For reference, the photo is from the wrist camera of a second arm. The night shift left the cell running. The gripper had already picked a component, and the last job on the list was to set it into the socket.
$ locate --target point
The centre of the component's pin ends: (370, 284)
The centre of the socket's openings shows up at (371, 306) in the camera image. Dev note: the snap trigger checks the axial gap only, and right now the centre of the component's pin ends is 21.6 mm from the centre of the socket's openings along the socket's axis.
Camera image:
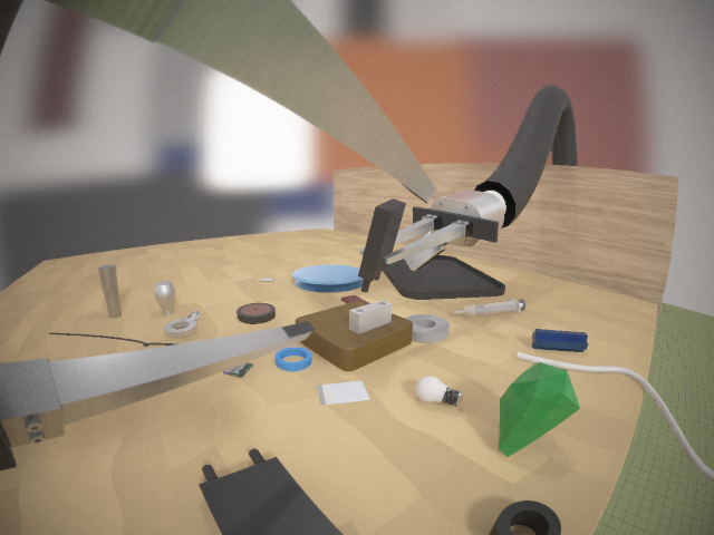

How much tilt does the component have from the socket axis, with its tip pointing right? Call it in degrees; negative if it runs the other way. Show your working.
Tip at (370, 284)
50 mm back along its center line: (384, 233)
If it were straight, that would be at (371, 229)
The difference has a component of 12.6 px right
At about 1.18 px/mm, that's 12.6 / 1.18 = 10.7 mm
Its tail end leans asin(10.7 / 50) = 12° that way, so its tip points left
Answer: -12
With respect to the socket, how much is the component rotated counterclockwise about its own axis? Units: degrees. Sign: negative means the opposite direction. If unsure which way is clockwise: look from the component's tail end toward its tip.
27
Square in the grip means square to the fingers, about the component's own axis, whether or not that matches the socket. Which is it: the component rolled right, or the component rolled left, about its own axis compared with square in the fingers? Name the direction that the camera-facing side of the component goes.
right
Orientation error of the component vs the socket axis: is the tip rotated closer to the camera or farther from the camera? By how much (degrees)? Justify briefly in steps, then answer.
If it were straight, the component would be seen about 73° from end-on
It's seen about 62° from end-on
Its tail end leans 73 - 62 = 11° closer to the camera, so its tip points farther from the camera
Answer: farther, 11 degrees
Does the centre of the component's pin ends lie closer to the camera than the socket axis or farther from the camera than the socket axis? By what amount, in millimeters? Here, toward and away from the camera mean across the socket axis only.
Hard to tell from this view: somewhere between 7.0 mm closer and 6.0 mm farther. I'd look again from closer, or from another side.
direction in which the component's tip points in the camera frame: [-0.22, 0.88, 0.43]
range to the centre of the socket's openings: 29.6 cm
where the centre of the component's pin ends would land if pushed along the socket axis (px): (369, 307)
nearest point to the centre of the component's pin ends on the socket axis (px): (372, 284)
